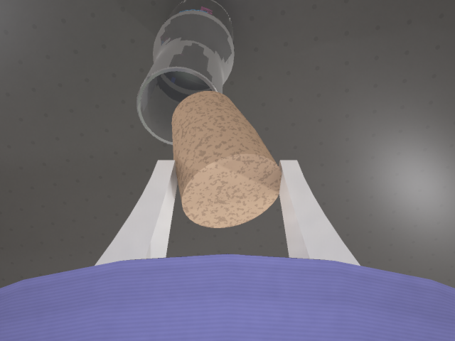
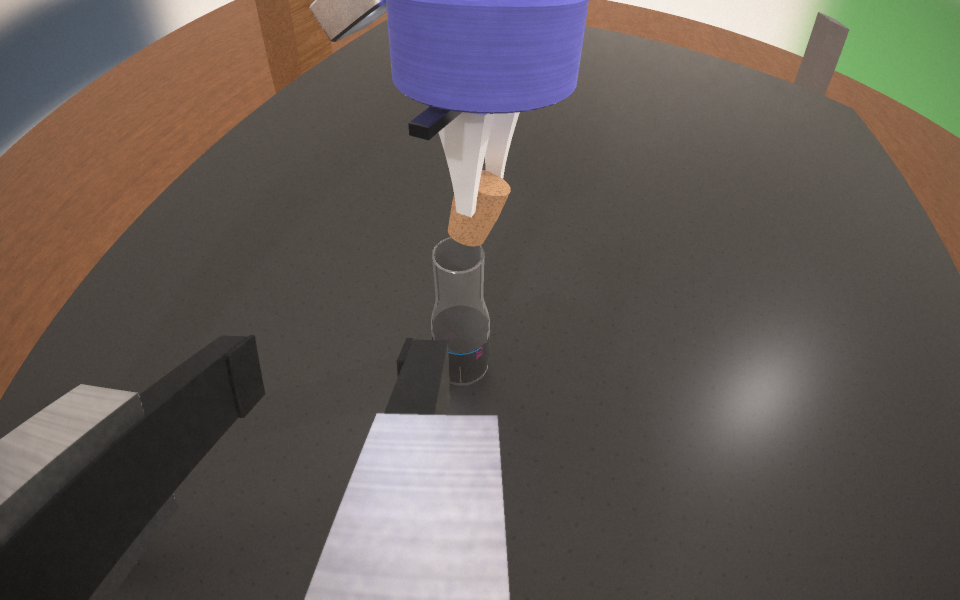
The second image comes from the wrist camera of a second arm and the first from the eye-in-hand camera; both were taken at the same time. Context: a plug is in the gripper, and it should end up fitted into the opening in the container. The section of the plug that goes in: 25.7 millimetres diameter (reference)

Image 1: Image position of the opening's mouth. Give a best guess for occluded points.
[179, 109]
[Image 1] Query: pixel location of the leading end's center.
[204, 119]
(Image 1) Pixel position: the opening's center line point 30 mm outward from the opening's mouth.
[167, 153]
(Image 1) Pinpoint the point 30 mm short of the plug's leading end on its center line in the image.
[229, 183]
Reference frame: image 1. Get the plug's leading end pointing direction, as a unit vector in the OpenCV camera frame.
[-0.27, -0.67, 0.69]
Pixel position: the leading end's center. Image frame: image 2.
[466, 234]
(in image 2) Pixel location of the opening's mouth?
[458, 253]
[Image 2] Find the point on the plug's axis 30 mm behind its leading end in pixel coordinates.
[483, 188]
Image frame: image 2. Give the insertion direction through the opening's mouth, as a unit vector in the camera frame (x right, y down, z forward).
[-0.01, 0.63, 0.78]
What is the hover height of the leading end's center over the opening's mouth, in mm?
7.2 mm
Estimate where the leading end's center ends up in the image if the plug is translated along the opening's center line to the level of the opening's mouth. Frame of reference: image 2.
[466, 243]
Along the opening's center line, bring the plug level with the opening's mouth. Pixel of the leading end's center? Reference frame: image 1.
[205, 110]
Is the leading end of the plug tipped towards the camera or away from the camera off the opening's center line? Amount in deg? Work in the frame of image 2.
towards, 8.5°
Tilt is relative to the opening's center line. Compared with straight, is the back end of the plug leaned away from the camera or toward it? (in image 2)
Away from the camera
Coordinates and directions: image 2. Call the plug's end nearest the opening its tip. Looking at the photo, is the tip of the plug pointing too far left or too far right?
It's pointing too far left.
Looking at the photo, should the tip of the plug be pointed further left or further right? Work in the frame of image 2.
It should be pointed further right.
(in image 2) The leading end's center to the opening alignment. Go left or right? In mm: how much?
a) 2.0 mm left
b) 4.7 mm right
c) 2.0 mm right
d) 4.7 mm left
d
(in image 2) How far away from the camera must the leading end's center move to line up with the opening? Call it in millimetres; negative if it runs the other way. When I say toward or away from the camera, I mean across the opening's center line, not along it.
-7.6
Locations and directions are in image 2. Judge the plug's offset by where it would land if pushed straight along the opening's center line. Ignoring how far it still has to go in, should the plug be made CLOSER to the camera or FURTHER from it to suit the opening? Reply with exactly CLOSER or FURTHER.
CLOSER
